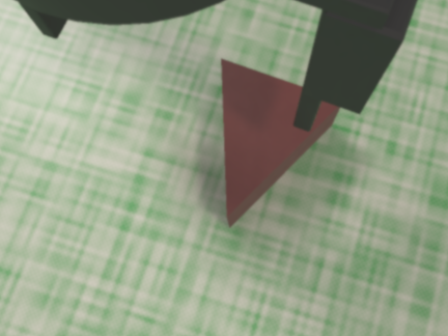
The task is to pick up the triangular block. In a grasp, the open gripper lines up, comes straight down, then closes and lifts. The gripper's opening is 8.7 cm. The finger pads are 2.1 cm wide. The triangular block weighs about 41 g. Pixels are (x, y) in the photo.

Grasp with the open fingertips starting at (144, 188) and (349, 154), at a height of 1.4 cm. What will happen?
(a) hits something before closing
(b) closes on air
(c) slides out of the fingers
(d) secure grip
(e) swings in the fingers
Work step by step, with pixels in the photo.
Way in: clear.
The fingers overlap it by 1.3 cm from their tips.
Width at the pads: 2.9 cm
Once gripped, the pads press on it about 25° from head-on.
Weight: about 41 g
Center of mass: (263, 134), 1.5 cm horizontally from the middle of where it's gripped
The pads can hold that.
Answer: d
